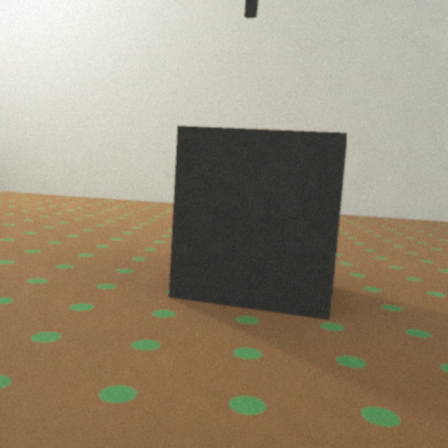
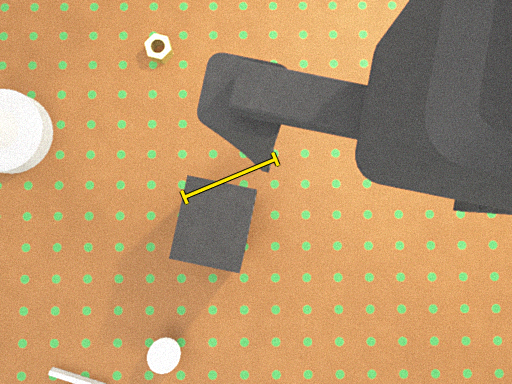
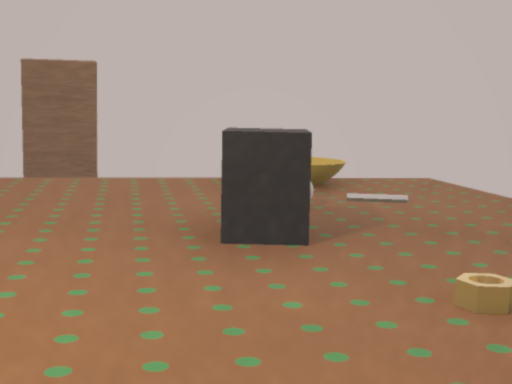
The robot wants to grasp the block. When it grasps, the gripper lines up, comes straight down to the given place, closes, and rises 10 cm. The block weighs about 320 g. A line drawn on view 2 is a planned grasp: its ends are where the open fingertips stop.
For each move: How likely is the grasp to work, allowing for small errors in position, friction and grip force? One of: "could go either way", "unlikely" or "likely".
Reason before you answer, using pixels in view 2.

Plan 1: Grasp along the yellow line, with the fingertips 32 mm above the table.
Open fingertips: [184, 197] and [275, 159]
Way in: clear.
The fingers overlap it by 46 mm from their tips.
They meet a corner or a slope.
That's too steep for friction to hold.
Answer: unlikely
